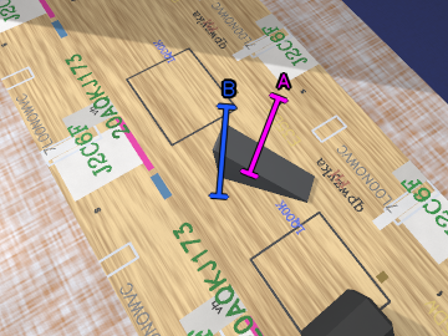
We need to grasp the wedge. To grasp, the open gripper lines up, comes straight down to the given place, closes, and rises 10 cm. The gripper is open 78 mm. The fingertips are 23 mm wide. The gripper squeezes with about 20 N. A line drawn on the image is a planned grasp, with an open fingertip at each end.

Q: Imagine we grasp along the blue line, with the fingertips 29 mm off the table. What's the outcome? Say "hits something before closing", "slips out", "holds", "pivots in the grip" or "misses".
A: holds
